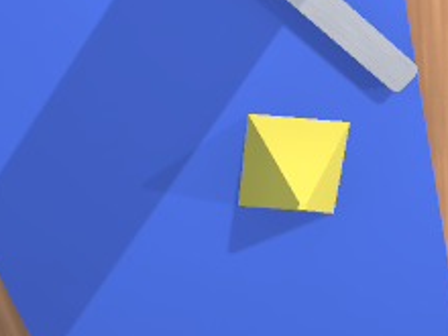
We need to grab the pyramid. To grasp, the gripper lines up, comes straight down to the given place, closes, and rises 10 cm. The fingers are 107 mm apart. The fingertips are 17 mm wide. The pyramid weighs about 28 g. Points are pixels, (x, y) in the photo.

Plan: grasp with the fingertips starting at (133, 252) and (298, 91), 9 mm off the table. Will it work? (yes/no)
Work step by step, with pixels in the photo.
Way in: clear.
The fingers overlap it by 10 mm from their tips.
They only catch its edge, so the first finger pushes it aside.
Answer: no
